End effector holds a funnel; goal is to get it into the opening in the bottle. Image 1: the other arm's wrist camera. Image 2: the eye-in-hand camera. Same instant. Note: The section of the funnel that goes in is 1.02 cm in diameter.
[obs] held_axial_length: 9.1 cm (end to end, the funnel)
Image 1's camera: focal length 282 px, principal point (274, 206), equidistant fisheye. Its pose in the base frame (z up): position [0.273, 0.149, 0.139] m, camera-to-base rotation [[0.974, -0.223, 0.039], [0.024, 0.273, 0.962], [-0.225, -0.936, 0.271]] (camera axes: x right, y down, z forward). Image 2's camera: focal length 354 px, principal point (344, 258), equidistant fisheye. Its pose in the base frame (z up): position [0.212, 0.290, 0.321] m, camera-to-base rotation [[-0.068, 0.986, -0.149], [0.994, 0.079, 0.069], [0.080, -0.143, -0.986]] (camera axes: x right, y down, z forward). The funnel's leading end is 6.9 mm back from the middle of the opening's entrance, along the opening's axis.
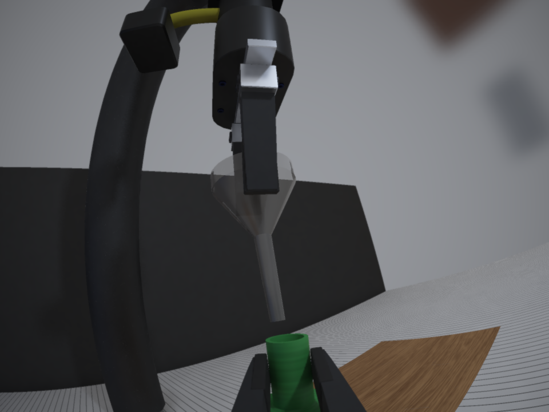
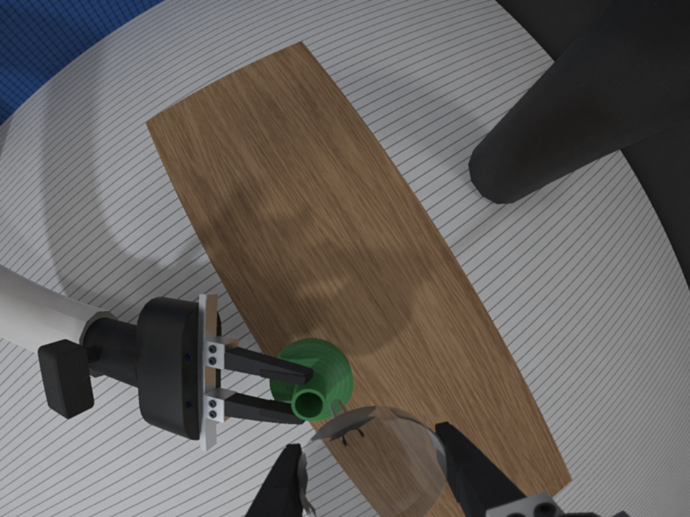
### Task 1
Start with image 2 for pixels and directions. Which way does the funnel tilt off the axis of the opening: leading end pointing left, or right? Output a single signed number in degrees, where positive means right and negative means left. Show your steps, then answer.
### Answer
Leading end at (336, 405)
50 mm back along its center line: (353, 439)
If it were straight, that would be at (340, 446)
The difference has a component of 13.4 px right
At about 2.27 px/mm, that's 13.4 / 2.27 = 5.9 mm
Its tail end leans asin(5.9 / 50) = 7° that way, so its leading end points left
Answer: -7

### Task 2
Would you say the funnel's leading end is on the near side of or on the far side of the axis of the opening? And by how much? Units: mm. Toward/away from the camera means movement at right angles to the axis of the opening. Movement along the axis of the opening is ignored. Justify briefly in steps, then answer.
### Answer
Image 2: leading end at (336, 405), opening at (308, 405)
Image 1: leading end at (277, 321), opening at (286, 338)
Let g be the gap along the axis, d the offset away from image 2's camera, and s the offset to the right in image 2
s ≈ 15.9 mm
In image 2 it looks -1.5 mm out along the axis: 0.38 g + 0.92 d - 0.09 s = -1.5
In image 1 it looks 9.9 mm out along the axis: 0.98 g + 0.01 d + 0.2 s = 9.9
Solving: g = 6.9 mm, d = -2.9 mm
Answer: near side, 2.9 mm

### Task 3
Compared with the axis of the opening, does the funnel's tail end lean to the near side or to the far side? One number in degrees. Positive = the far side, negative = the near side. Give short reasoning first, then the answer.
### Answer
Leading end at (336, 405)
50 mm back along its center line: (353, 439)
If it were straight, that would be at (340, 446)
The difference has a component of 6.5 px to the near side
At about 1.91 px/mm, that's 6.5 / 1.91 = 3.4 mm
Its tail end leans asin(3.4 / 50) = 4° that way, so its leading end points to the far side
Answer: -4
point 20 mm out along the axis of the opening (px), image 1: (282, 298)
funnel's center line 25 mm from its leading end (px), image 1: (269, 276)
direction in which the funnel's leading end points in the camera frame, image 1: [0.18, 0.91, -0.37]
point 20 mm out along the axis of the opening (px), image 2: (307, 418)
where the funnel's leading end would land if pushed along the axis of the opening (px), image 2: (335, 401)
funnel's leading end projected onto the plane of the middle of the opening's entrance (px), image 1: (279, 333)

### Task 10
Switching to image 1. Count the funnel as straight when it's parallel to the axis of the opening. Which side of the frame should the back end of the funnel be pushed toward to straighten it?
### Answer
Right

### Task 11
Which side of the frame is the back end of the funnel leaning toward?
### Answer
Left

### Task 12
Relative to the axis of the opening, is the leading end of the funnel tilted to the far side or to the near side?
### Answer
near side

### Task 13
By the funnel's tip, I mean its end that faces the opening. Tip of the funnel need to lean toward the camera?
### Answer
No
